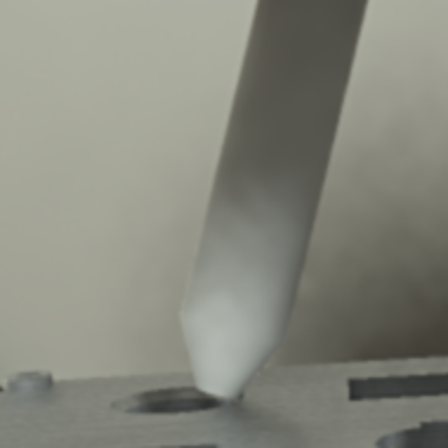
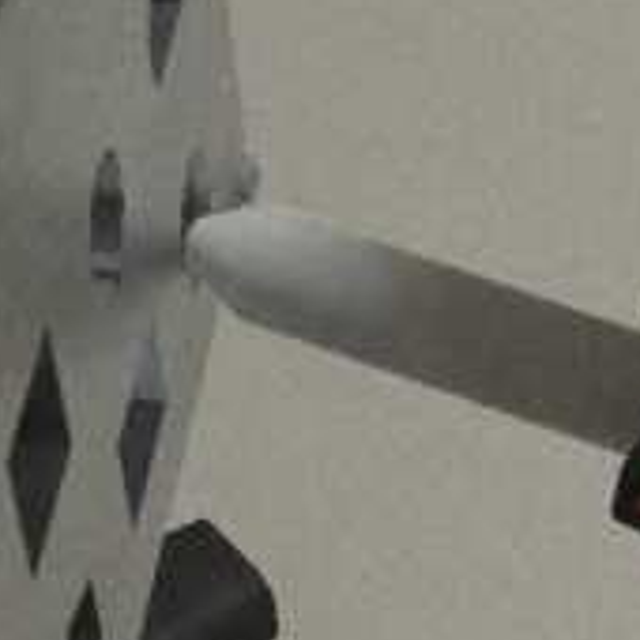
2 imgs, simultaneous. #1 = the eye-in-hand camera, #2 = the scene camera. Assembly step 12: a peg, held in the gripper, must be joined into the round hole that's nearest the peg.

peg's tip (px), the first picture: [217, 392]
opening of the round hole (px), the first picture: [177, 399]
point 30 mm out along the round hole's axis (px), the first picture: [158, 94]
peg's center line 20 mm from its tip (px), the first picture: [266, 192]
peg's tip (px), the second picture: [194, 239]
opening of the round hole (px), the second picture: [196, 217]
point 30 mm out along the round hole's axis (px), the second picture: [534, 238]
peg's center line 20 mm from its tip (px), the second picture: [404, 313]
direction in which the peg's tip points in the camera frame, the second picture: [-0.94, -0.32, 0.14]
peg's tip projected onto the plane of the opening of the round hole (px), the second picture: [186, 239]
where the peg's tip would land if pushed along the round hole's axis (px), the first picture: [217, 400]
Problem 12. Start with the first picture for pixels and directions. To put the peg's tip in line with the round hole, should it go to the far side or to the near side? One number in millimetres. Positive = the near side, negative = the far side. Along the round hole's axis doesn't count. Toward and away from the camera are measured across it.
-1.8
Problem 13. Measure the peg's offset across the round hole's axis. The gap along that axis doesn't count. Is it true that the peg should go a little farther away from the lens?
Yes
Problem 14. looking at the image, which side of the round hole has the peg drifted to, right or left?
right
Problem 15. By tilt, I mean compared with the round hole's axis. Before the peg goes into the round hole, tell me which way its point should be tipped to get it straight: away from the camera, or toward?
Away
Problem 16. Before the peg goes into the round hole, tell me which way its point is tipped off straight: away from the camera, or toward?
Toward
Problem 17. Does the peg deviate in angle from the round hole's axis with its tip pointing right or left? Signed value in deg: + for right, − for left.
-17
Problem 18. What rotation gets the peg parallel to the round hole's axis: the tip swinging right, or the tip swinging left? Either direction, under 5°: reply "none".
right
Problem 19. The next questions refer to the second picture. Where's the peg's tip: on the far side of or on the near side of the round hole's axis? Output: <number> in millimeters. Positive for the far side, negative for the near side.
-3.8
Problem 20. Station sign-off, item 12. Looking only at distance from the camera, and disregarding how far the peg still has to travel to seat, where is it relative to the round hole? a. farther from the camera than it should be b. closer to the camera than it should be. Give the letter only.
b
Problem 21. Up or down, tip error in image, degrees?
Up 15°
